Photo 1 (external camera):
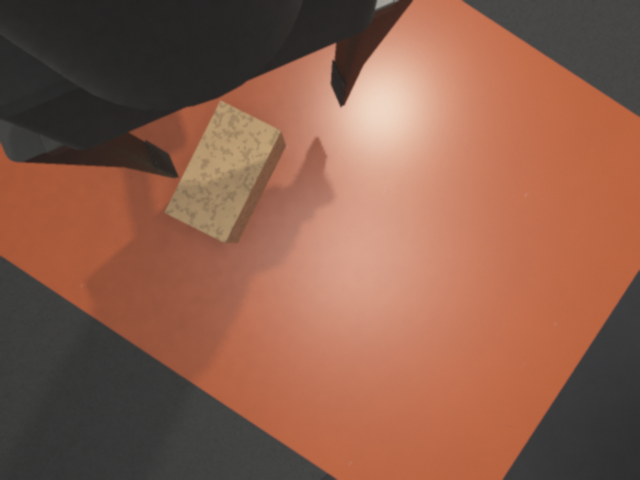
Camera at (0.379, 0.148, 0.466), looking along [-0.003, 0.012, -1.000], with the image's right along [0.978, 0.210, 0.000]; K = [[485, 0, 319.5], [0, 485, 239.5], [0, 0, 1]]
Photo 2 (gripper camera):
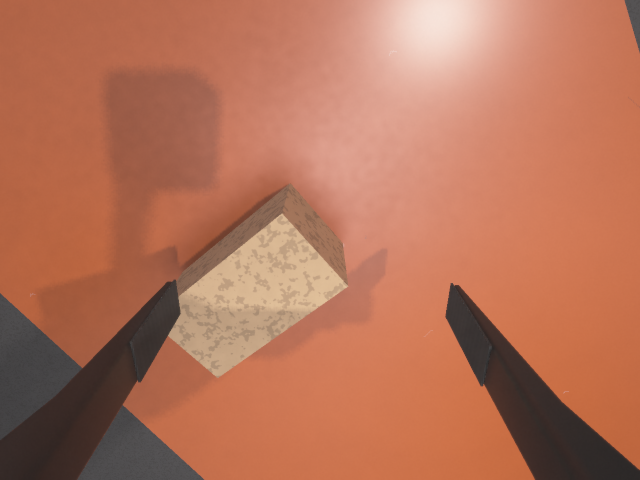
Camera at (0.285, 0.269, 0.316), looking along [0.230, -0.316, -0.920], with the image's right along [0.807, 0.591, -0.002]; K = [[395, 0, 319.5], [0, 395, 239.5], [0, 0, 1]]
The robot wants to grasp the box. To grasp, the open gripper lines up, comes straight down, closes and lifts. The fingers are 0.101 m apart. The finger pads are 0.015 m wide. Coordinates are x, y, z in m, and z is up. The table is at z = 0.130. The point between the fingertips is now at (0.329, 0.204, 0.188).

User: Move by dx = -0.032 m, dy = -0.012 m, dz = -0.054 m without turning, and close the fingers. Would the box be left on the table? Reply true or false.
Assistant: true
